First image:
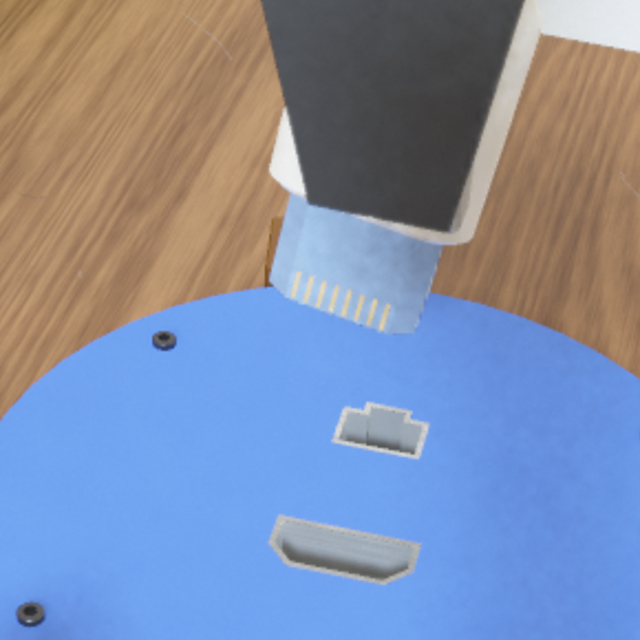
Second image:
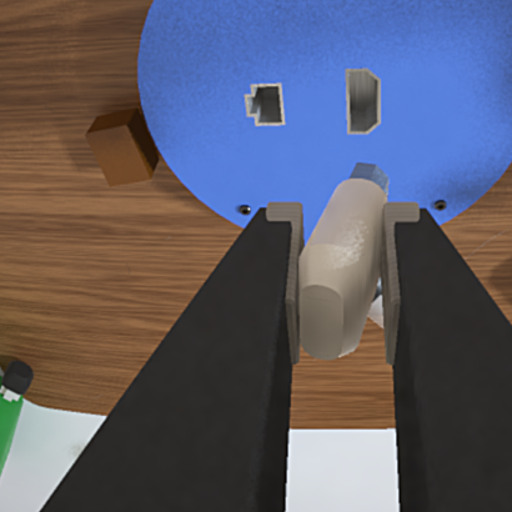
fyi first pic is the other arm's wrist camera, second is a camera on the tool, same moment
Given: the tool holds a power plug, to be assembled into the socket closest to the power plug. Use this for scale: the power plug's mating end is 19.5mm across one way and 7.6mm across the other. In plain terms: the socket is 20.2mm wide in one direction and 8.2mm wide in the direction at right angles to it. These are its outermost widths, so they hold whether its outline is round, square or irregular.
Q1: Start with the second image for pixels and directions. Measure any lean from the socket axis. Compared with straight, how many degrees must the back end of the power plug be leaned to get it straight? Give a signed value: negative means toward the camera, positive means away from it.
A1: +10°

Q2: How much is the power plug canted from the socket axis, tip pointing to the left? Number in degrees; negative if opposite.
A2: -13

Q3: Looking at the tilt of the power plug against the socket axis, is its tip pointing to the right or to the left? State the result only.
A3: right

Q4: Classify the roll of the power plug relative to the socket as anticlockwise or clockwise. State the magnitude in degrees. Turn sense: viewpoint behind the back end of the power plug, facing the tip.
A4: 2 deg clockwise

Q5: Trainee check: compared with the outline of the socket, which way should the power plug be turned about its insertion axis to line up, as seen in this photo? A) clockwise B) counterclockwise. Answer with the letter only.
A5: B

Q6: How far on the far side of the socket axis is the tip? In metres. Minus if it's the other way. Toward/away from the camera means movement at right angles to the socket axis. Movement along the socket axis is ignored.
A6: 0.0025

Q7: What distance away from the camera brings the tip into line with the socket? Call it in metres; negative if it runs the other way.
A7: -0.0025
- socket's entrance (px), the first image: (342, 552)
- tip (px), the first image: (342, 306)
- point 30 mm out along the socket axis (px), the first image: (355, 389)
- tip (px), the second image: (371, 200)
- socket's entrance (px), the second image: (363, 102)
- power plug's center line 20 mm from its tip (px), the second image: (353, 246)
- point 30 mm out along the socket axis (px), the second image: (366, 160)
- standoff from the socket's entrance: 0.0432 m
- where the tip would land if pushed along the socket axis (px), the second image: (366, 109)
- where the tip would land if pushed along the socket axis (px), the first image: (325, 551)

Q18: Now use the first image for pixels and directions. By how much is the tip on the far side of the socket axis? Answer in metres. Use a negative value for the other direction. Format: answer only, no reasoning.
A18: -0.0003
